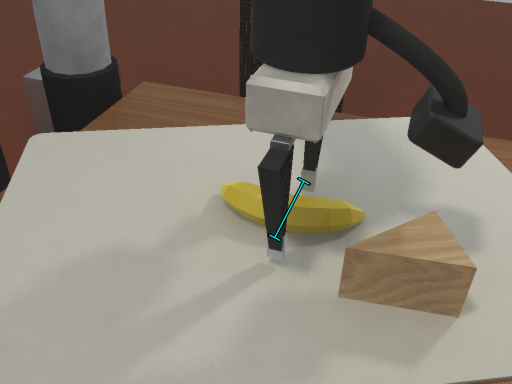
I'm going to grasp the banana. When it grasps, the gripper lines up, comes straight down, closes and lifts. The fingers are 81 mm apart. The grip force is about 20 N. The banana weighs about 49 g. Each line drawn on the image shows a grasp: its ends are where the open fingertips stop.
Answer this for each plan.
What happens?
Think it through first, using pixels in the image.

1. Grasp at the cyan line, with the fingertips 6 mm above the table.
Open fingertips: [274, 237] and [303, 181]
Way in: clear.
The fingers overlap it by 19 mm from their tips.
Width at the pads: 29 mm
Once gripped, the pads press on it about 5° from head-on.
Weight: about 49 g
Center of mass: [285, 208], 6 mm horizontally from the middle of where it's gripped
The pads can hold that.
Answer: It's held firmly, and lifts cleanly.
